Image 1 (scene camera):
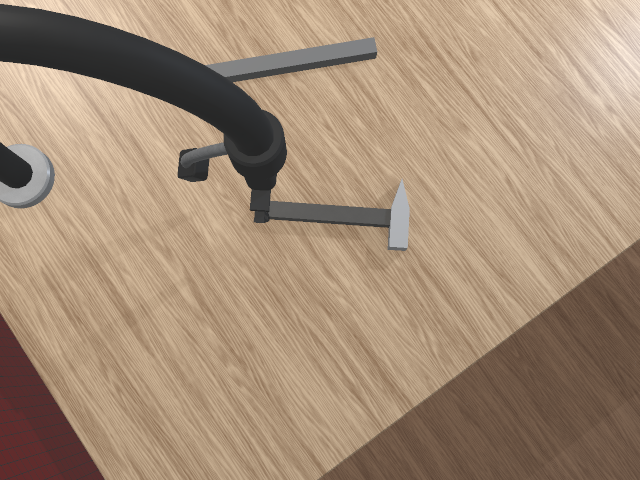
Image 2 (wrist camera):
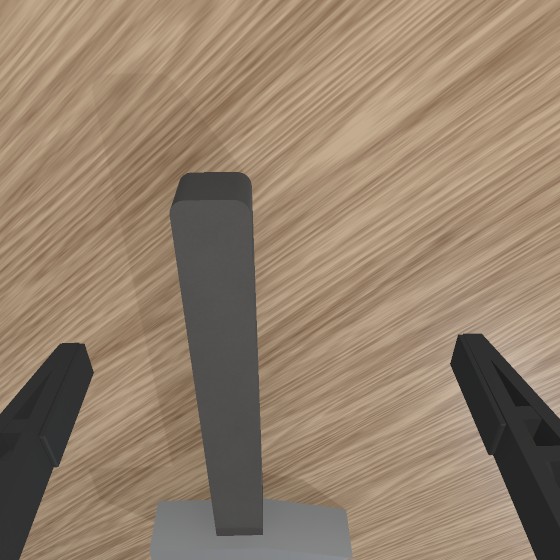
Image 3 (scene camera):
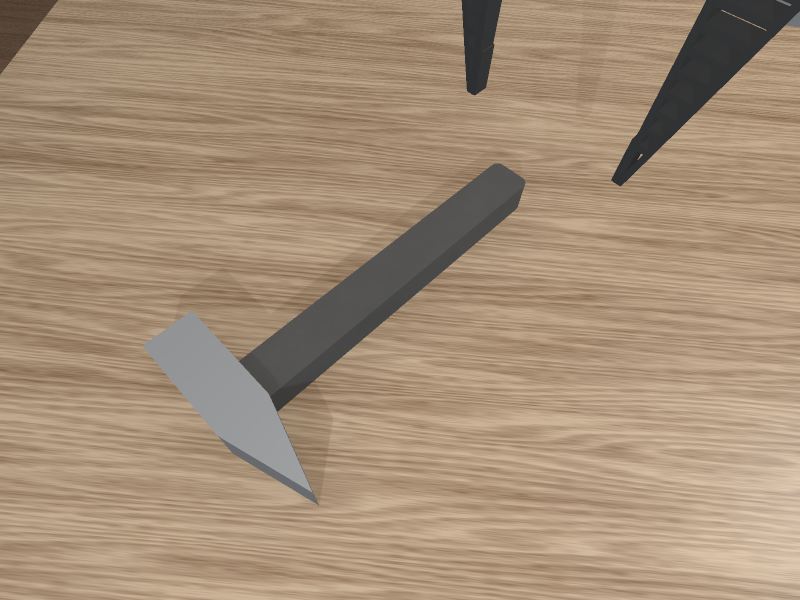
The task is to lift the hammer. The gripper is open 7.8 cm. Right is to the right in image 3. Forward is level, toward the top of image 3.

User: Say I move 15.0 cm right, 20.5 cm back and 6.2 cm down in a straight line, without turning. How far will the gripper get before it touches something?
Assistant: About 18.2 cm
